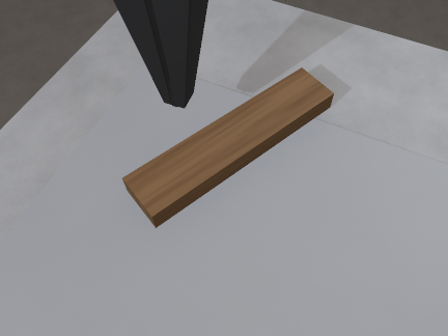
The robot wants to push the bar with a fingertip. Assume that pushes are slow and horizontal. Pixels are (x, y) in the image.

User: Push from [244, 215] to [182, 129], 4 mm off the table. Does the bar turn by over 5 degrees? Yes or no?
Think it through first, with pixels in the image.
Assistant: In the image, it goes mostly up.
The center of mass is at [236, 139].
The push's line passes left of the center of mass.
Pushing up, left of the center of mass, turns it clockwise.
Answer: Yes
